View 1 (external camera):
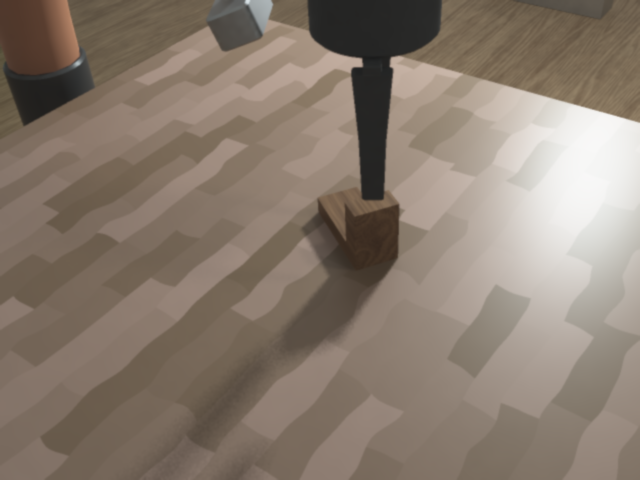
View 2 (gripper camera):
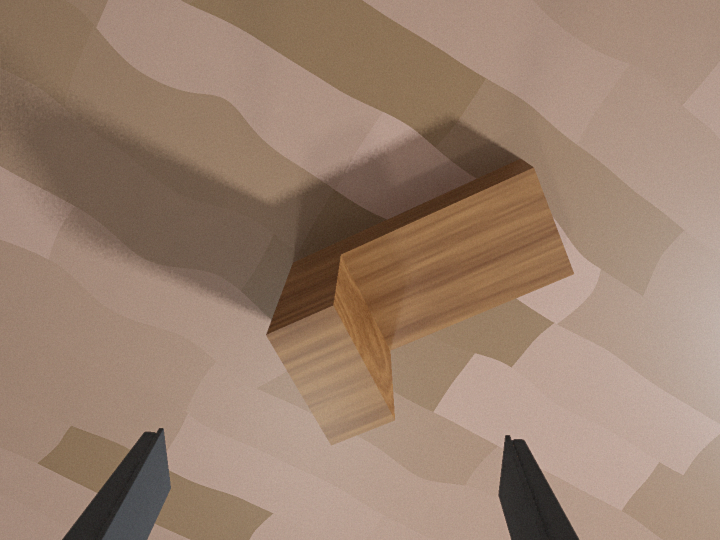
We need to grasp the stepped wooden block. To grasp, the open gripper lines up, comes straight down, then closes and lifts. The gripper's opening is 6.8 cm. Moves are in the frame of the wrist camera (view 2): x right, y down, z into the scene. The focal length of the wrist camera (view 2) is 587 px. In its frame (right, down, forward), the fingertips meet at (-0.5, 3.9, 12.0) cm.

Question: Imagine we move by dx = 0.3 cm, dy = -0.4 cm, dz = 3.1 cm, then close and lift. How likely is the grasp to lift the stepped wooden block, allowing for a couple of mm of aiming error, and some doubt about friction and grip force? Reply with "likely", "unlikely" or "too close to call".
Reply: too close to call
